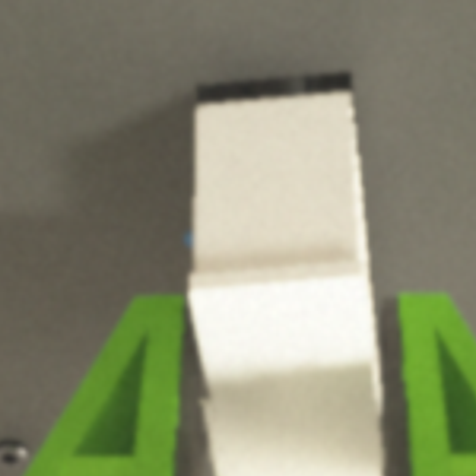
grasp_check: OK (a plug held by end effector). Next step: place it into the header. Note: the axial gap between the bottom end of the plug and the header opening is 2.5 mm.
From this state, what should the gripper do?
It's lined up and straight, so guide it straight in.

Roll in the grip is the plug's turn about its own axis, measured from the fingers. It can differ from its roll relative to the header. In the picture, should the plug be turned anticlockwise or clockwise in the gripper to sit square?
clockwise

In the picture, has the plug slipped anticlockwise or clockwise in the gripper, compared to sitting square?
anticlockwise

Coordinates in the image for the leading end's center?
(294, 245)

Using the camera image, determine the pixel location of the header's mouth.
(293, 228)

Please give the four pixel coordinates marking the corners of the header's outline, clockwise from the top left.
(194, 84), (351, 71), (378, 353), (243, 364)

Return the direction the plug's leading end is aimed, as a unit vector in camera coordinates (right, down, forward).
[-0.03, -0.75, 0.66]

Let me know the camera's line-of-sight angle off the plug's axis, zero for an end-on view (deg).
44°

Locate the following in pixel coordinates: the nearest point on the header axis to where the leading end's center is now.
(294, 245)

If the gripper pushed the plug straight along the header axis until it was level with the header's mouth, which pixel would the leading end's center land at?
(293, 229)
